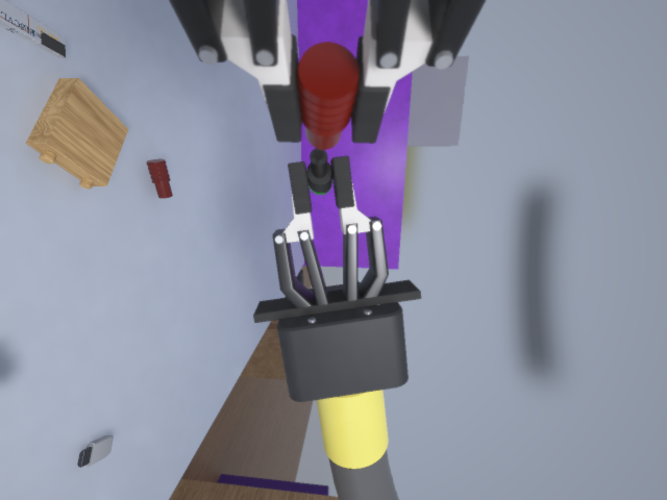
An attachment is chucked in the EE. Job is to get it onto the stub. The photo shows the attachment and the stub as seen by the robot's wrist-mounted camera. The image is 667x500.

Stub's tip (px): (318, 155)
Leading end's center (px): (323, 132)
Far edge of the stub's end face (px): (318, 149)
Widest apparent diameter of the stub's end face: 11 px
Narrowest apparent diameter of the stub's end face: 10 px
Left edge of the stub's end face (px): (313, 155)
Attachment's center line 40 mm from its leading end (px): (328, 78)
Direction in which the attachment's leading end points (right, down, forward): [-0.07, 0.07, 0.99]
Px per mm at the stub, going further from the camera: 1.9
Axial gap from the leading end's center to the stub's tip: 20 mm
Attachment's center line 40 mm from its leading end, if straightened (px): (322, 78)
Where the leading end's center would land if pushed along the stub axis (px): (323, 150)
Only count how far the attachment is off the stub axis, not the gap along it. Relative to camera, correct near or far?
Near
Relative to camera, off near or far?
Far
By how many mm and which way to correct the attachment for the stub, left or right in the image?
3 mm left
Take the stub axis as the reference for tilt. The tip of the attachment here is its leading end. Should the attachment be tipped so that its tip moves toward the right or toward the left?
Its tip should move toward the right.
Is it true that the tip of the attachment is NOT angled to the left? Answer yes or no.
no
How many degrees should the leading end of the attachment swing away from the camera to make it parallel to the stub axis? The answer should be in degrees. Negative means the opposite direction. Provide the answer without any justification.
0
